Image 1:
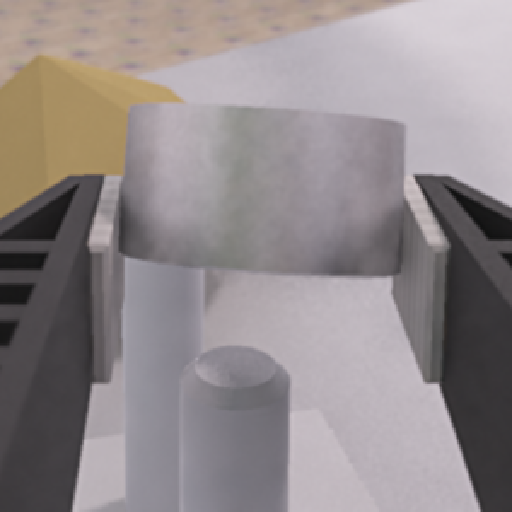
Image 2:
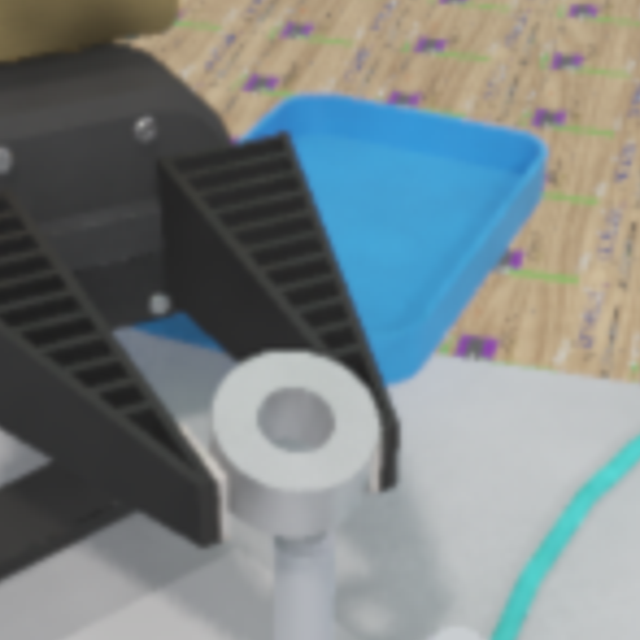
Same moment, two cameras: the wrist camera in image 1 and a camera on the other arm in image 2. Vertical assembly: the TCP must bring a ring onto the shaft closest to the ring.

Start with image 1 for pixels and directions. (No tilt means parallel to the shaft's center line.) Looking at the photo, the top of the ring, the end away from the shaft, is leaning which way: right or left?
right
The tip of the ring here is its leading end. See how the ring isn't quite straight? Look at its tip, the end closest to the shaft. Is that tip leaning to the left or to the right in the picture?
Left
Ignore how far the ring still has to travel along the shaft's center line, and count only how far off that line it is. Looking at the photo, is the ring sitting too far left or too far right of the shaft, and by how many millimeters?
Too far right, 2 mm
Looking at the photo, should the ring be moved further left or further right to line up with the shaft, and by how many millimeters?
Further left, 2 mm
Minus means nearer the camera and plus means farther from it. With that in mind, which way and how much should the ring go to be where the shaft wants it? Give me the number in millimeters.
+3 mm
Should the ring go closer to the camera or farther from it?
Farther
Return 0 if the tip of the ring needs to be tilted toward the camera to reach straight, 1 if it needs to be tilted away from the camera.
1
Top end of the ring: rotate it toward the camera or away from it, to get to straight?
Toward
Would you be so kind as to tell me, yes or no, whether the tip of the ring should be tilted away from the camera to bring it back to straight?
Yes
